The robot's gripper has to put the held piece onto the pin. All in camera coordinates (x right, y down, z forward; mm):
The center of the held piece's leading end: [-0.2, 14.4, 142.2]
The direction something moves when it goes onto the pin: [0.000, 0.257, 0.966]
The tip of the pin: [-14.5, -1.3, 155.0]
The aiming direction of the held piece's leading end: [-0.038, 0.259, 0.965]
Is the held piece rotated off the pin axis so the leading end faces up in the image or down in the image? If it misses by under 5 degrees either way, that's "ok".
ok

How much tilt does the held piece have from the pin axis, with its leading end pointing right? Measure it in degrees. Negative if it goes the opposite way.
-2

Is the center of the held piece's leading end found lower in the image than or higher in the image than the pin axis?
Lower

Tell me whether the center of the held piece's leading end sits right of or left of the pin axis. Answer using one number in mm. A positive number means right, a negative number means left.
14.4
